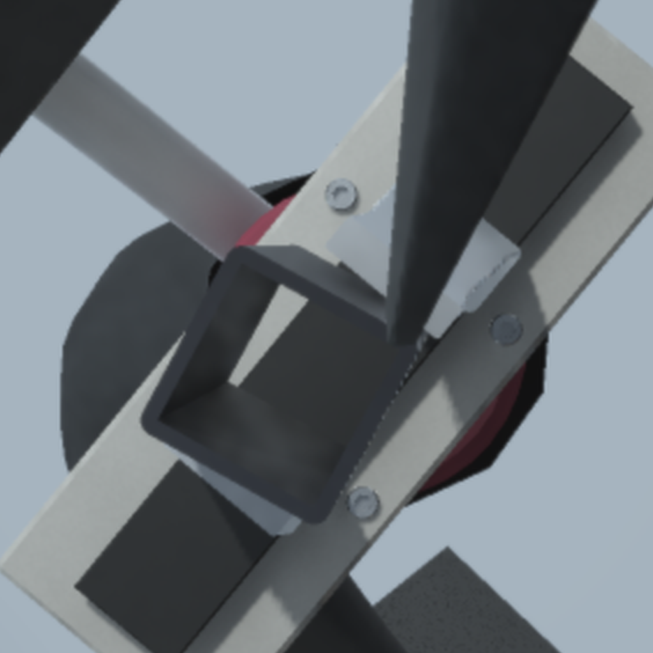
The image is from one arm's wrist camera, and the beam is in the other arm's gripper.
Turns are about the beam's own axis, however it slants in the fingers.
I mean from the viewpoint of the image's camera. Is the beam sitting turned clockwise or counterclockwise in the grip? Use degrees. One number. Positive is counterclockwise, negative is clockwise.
11

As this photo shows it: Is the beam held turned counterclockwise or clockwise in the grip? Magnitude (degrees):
counterclockwise, 11°
